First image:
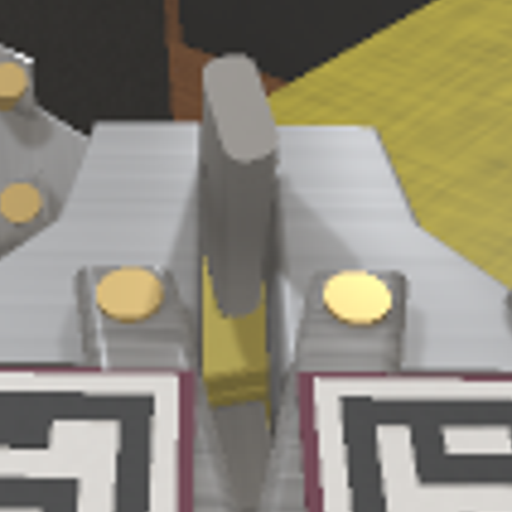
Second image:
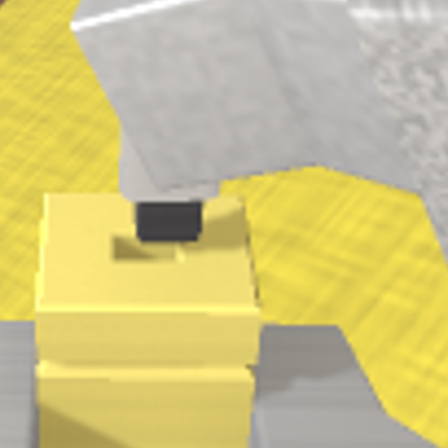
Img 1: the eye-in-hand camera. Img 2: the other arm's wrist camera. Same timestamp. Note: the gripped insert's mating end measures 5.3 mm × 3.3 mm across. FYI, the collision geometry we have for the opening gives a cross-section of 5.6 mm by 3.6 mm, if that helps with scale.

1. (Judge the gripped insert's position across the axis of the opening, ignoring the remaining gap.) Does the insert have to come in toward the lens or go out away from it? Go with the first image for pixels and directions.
out
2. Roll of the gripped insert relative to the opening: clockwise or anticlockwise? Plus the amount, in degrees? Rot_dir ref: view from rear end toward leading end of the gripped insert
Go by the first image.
Anticlockwise, 5 degrees
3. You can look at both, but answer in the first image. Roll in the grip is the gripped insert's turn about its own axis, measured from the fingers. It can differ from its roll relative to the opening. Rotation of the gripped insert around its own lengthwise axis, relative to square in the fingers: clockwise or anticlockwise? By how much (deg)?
Anticlockwise, 16 degrees
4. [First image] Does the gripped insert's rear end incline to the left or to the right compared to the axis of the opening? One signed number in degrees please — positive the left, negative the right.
2
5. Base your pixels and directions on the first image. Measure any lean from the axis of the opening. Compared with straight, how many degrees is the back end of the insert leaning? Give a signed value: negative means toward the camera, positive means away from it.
-2°
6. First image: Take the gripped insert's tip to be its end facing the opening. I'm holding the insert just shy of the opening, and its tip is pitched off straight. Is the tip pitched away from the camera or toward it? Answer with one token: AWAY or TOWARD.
AWAY
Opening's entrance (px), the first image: (230, 279)
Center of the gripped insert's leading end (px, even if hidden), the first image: (230, 289)
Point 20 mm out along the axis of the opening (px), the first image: (244, 200)
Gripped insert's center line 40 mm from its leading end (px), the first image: (239, 115)
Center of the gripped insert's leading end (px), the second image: (166, 232)
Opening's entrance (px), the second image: (146, 245)
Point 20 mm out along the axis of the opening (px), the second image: (152, 40)
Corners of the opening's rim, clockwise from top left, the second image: (113, 232), (177, 233), (179, 259), (113, 258)
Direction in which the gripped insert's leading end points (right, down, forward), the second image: [-0.01, 0.81, 0.59]
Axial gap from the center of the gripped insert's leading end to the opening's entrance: 2 mm
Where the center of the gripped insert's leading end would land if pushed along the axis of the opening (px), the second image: (165, 249)
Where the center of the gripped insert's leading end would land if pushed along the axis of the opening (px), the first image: (228, 296)
